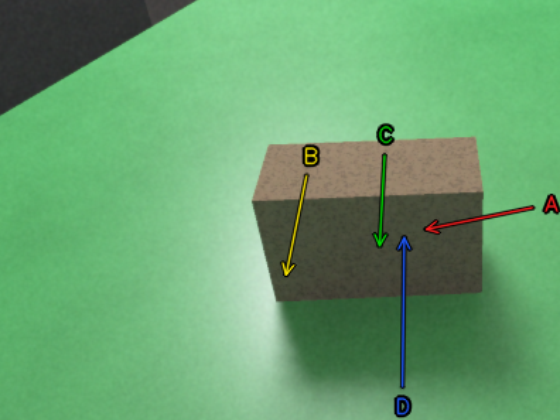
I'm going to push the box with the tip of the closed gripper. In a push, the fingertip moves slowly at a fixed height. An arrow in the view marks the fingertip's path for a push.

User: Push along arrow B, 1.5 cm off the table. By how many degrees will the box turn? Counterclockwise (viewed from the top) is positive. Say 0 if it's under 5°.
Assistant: 51
